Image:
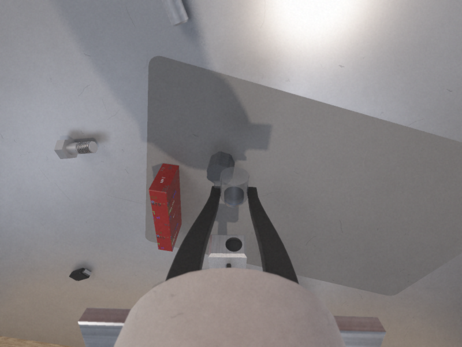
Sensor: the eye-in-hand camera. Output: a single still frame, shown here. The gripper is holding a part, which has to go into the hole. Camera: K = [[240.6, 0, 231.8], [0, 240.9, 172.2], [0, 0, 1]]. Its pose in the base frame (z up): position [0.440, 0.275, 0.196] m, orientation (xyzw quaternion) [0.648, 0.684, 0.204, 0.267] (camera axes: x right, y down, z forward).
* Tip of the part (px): (233, 200)
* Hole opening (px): (233, 244)
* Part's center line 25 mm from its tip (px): (234, 177)
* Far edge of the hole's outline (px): (234, 237)
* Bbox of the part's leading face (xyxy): [224, 194, 243, 207]
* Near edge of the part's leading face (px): (233, 207)
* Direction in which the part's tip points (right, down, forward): [-0.02, 0.78, 0.62]
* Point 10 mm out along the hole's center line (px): (234, 237)
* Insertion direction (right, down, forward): [-0.02, 0.78, 0.62]
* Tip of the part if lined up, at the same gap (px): (235, 202)
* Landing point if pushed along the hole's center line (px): (232, 242)
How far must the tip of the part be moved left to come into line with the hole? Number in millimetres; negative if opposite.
-1.4
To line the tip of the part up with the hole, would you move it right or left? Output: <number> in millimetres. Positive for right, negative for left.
+1.4
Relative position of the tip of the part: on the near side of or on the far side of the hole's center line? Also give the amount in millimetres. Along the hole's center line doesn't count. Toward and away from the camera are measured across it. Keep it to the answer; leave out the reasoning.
Far side, 1.6 mm
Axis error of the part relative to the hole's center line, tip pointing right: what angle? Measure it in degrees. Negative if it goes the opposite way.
0
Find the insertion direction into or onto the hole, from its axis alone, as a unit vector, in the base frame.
[1.00, 0.00, 0.01]
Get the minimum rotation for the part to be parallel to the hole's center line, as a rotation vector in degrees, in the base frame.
[0, 0, 0]
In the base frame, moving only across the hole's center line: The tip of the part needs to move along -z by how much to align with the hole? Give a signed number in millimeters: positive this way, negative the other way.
-1.5
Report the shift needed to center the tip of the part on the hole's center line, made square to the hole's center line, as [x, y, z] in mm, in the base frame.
[0.0, 1.5, 1.5]
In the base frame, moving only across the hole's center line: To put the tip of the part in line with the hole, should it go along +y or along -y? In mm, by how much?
+y, 1.5 mm
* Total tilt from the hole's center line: 0 degrees
